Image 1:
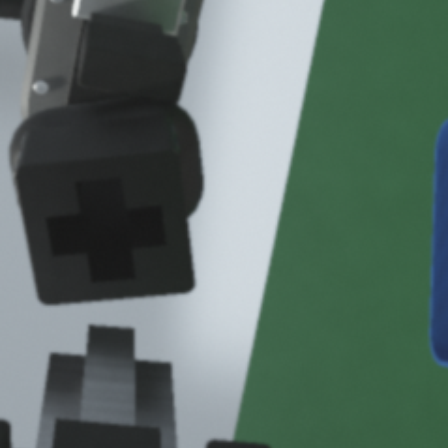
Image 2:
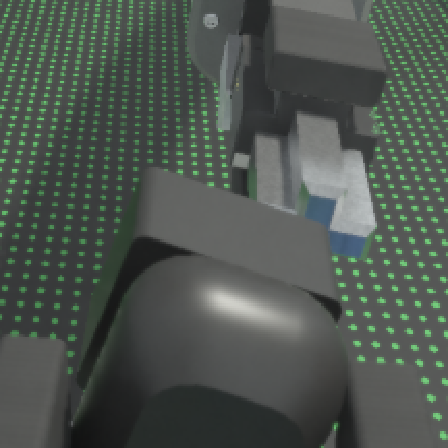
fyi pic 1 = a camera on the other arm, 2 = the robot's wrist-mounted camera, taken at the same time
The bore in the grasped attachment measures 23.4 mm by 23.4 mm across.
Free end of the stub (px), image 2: [312, 237]
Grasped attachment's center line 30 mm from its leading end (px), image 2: [202, 412]

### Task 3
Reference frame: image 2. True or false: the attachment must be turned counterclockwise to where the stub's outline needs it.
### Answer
True
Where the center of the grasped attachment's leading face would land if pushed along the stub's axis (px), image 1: [103, 279]
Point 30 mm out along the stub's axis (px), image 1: [113, 276]
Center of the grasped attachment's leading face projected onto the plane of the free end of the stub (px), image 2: [208, 207]

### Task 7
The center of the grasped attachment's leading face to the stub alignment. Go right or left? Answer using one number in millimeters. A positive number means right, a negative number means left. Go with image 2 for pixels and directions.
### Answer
19.4

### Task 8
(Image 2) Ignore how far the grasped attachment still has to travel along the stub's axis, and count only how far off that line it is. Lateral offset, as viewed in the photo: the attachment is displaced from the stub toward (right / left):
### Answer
Left
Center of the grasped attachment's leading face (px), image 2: [204, 267]
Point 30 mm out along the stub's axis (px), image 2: [325, 365]
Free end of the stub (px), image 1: [109, 368]

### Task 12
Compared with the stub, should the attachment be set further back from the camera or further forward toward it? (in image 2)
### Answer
Further back

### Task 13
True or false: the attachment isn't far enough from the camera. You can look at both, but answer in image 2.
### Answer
True

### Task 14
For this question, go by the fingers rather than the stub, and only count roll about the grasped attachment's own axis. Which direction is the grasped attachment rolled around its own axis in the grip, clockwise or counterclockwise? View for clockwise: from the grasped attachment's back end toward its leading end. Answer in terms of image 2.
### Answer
Clockwise

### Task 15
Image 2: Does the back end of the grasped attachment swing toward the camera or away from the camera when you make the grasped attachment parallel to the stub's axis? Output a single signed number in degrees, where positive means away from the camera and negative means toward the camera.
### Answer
1
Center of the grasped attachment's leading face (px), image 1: [106, 231]
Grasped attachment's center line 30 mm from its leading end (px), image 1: [105, 166]

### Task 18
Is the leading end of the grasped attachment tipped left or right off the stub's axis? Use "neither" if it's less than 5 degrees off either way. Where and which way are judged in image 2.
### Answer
neither

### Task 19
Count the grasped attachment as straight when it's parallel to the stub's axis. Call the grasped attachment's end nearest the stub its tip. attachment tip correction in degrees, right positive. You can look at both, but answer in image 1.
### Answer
-2

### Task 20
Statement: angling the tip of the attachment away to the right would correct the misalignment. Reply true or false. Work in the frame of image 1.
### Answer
false
